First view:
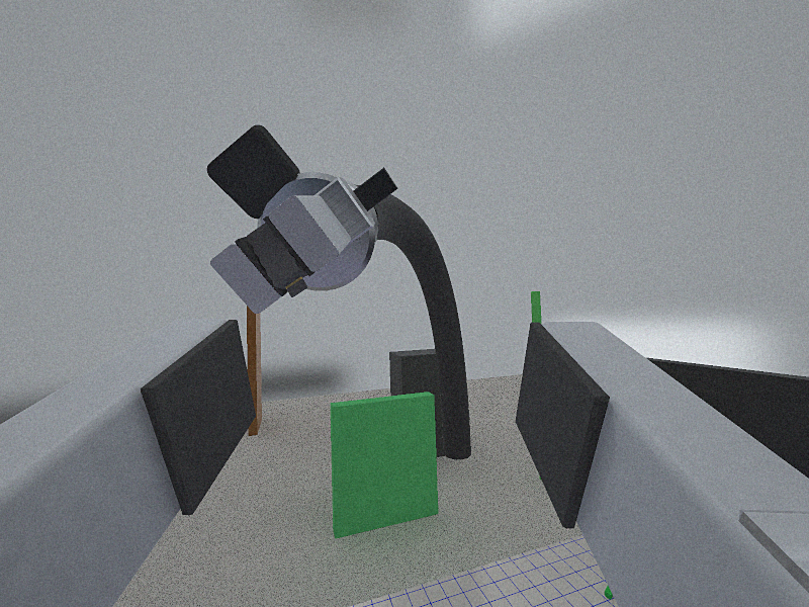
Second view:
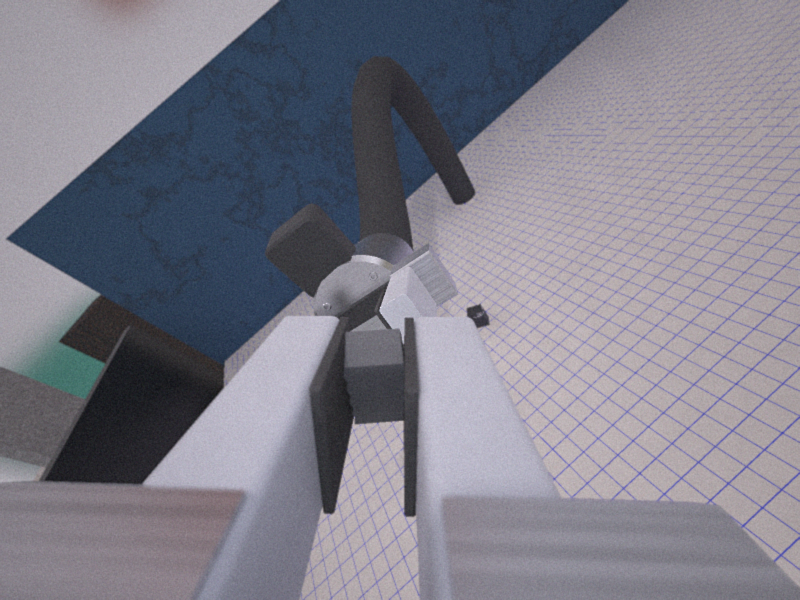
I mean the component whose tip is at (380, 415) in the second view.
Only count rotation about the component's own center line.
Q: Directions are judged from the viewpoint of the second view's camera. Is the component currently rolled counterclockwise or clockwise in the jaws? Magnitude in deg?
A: Counterclockwise, 6°

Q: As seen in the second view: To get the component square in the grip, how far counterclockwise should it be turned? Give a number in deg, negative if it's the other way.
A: -6

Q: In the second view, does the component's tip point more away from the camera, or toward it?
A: Away

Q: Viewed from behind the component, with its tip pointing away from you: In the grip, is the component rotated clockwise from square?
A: No

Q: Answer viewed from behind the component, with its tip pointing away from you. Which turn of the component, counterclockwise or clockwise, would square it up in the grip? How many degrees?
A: Clockwise, 6°
